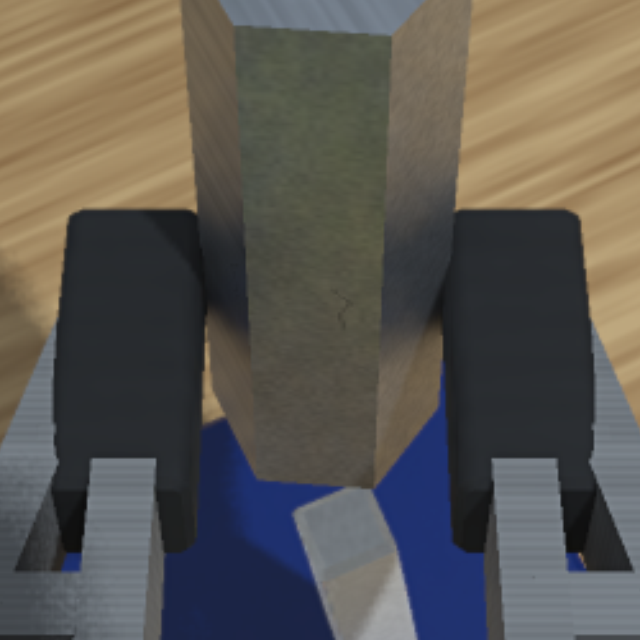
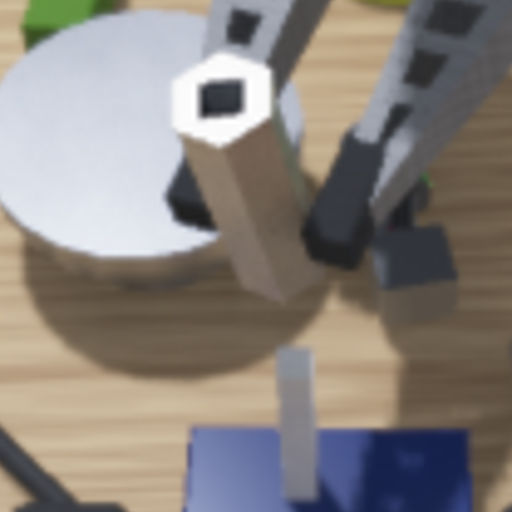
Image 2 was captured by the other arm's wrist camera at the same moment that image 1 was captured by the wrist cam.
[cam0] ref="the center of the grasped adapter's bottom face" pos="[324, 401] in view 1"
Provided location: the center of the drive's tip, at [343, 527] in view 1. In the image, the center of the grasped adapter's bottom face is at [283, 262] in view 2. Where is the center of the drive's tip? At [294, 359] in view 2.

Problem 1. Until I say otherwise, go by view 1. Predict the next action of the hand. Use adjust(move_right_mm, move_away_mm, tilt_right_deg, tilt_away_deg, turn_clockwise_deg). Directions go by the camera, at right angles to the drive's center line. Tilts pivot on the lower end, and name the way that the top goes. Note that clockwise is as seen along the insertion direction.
adjust(-1.0, 0.9, -8, -7, 3)

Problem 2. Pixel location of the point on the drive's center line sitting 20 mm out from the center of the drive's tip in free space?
[314, 424]

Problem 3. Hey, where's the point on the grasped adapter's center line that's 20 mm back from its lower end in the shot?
[324, 213]

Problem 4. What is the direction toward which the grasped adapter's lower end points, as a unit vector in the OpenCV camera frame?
[0.00, 0.63, 0.78]

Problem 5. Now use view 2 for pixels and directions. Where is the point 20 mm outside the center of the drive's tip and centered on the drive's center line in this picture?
[289, 288]

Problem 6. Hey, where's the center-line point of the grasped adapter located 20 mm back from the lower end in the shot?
[255, 191]

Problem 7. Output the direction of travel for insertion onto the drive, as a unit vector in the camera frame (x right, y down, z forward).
[0.02, 0.50, 0.86]

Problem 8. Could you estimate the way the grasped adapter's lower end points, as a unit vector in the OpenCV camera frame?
[0.18, 0.41, 0.89]

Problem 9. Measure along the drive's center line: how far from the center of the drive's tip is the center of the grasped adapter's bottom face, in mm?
25.3 mm

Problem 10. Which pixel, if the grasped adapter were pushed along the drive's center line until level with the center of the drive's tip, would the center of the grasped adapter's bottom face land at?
[288, 354]

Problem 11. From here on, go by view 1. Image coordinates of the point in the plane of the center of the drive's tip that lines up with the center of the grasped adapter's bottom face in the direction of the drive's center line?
[359, 534]
